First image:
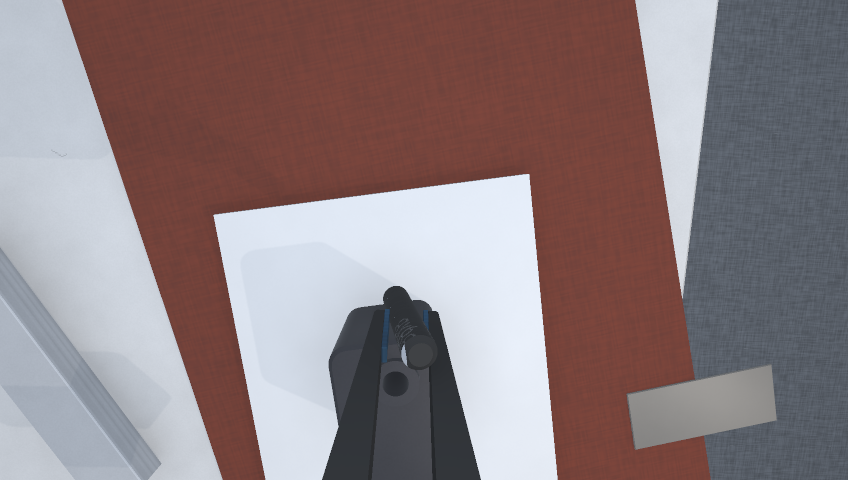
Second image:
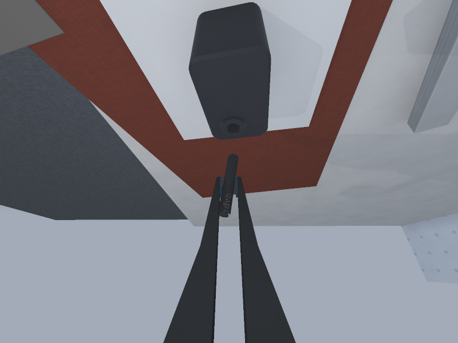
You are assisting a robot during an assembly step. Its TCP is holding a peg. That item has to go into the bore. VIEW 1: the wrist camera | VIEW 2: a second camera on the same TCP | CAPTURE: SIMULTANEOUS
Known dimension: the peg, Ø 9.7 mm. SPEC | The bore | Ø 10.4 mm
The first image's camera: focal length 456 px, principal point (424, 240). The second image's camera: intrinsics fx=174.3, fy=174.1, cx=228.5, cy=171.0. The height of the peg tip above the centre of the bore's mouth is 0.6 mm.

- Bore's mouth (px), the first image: (395, 384)
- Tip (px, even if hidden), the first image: (395, 297)
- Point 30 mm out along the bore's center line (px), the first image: (392, 426)
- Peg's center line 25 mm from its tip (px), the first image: (404, 317)
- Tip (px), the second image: (233, 155)
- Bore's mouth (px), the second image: (233, 128)
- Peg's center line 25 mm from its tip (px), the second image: (229, 180)
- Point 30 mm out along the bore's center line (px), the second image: (234, 163)
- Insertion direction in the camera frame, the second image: [0.00, -0.88, 0.48]
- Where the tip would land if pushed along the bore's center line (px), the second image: (233, 155)
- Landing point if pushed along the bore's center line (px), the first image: (395, 296)
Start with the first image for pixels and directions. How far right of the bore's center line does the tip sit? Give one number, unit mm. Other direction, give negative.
-2.9
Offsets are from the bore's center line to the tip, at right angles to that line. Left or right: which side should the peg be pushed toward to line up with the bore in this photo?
right
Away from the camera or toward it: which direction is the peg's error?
Toward the camera.
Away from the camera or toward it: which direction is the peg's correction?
Away from the camera.
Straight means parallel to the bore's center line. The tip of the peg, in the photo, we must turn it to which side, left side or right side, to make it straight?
right
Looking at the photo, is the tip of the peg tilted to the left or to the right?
To the left.
